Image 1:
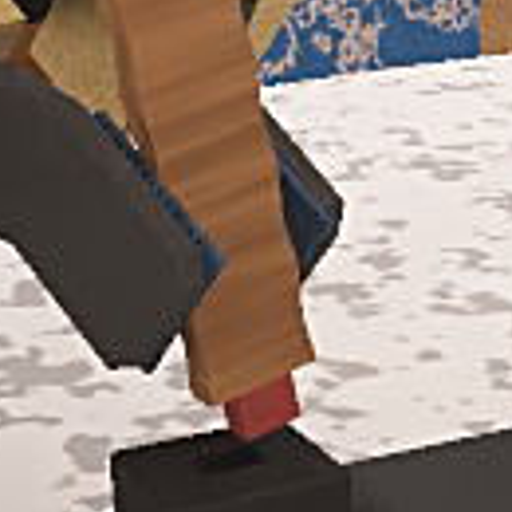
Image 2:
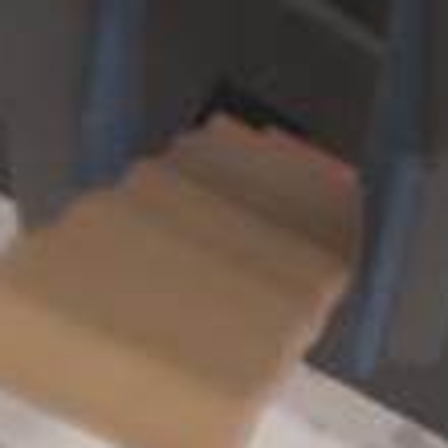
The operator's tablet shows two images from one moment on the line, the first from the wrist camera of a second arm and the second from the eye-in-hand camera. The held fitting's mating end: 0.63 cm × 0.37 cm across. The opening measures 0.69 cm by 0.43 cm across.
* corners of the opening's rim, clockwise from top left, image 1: [187, 460], [251, 446], [269, 462], [204, 476]
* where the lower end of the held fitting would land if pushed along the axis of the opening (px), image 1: [266, 452]
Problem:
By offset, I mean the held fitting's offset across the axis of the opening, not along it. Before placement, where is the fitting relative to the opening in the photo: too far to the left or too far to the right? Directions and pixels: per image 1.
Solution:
It's too far to the right.
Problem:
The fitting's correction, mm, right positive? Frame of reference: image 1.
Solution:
-3.7 mm
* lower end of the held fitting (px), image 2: [304, 174]
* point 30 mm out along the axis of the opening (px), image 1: [217, 163]
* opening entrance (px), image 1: [228, 461]
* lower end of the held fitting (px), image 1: [265, 423]
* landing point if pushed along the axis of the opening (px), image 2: [303, 163]
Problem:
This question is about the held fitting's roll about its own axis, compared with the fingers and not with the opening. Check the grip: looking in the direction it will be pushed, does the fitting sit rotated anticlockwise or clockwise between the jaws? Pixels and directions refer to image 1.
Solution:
It sits rotated clockwise between the jaws.
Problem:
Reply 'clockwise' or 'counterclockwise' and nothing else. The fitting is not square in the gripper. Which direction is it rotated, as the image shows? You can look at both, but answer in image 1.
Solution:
clockwise
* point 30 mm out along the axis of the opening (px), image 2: [240, 267]
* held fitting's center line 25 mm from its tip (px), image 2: [229, 250]
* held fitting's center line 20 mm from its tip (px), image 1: [223, 238]
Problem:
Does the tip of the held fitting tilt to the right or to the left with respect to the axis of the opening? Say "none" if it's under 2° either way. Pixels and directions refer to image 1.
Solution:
right
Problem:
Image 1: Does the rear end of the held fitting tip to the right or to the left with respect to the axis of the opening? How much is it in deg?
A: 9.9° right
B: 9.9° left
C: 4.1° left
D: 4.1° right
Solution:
B
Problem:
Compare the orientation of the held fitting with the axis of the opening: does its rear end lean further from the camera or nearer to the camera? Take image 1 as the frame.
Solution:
nearer
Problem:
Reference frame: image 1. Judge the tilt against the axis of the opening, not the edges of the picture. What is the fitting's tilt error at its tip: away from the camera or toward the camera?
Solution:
The tip is off by 4.9° away from the camera.
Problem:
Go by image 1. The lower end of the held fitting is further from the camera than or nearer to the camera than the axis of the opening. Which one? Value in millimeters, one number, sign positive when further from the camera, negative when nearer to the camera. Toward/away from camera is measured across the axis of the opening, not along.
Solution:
1.7
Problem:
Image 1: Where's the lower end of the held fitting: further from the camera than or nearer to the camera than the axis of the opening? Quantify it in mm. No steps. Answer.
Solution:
1.7 mm further
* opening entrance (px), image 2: [249, 132]
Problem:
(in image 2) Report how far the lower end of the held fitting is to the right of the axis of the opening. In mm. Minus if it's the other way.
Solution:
3.5
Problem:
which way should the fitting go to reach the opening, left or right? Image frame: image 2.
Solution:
left
